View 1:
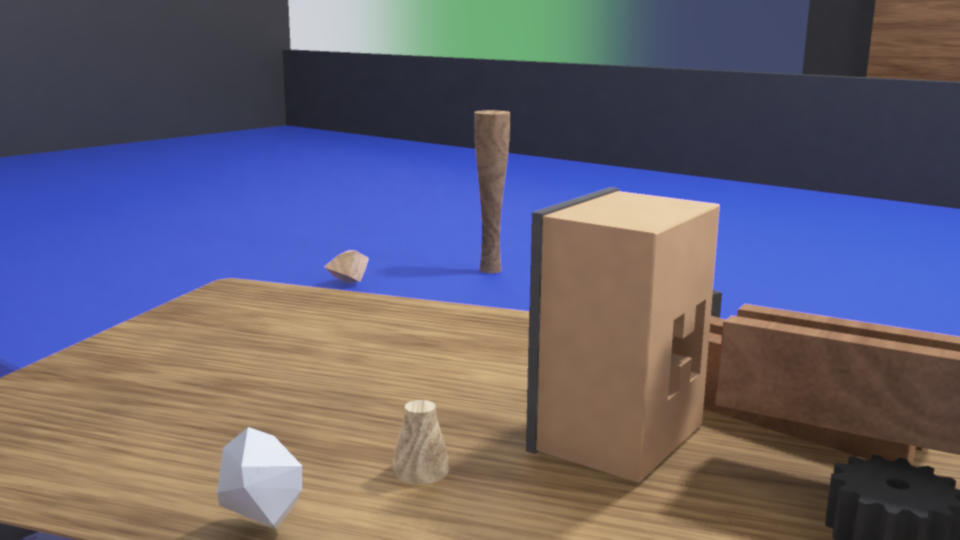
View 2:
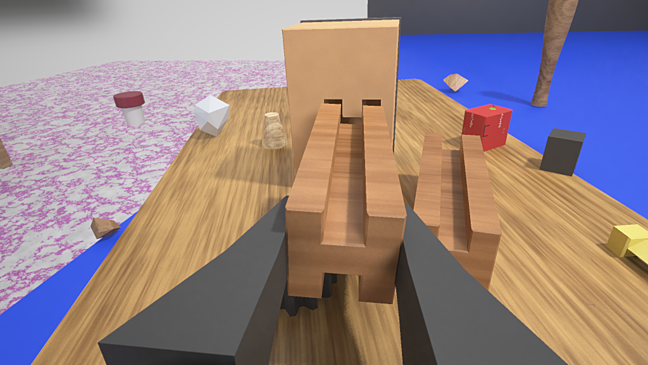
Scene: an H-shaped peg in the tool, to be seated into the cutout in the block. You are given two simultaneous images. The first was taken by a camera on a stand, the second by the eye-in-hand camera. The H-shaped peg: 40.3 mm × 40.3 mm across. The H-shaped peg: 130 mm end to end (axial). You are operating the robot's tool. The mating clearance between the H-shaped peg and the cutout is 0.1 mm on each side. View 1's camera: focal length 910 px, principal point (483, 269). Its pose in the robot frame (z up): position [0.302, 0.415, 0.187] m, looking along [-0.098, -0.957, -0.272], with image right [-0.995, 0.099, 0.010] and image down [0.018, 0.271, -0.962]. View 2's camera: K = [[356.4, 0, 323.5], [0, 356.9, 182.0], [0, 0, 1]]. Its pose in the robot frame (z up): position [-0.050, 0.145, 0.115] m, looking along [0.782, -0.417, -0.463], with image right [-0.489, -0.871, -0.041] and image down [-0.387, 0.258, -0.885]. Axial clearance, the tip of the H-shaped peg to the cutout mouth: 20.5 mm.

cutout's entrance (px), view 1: (687, 348)
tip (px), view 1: (729, 352)
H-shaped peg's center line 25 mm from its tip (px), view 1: (782, 362)
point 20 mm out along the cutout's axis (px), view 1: (726, 357)
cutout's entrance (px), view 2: (352, 126)
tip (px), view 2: (350, 133)
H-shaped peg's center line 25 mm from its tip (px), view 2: (349, 147)
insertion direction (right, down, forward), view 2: [0.19, -0.46, 0.87]
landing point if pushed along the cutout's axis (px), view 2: (353, 124)
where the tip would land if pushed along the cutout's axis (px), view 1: (688, 343)

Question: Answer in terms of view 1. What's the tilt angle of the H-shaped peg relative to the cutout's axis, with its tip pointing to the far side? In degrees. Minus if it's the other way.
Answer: -6

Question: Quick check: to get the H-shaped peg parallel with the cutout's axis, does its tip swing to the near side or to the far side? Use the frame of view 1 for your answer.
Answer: far side

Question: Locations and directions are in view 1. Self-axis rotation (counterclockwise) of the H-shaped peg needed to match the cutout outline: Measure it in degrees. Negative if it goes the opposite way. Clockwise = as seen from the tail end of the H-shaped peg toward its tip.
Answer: 4

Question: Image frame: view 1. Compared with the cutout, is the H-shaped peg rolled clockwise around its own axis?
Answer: yes

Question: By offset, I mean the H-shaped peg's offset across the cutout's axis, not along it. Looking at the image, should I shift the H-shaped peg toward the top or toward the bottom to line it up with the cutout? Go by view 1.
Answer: Shift it toward the bottom of the image.

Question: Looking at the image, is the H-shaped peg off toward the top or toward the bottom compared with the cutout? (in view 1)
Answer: It's off toward the top of the image.

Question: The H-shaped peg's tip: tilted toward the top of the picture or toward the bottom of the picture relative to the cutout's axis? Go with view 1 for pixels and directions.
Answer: down

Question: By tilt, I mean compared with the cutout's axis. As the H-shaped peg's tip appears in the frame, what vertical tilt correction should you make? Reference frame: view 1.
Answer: Tip tilted up
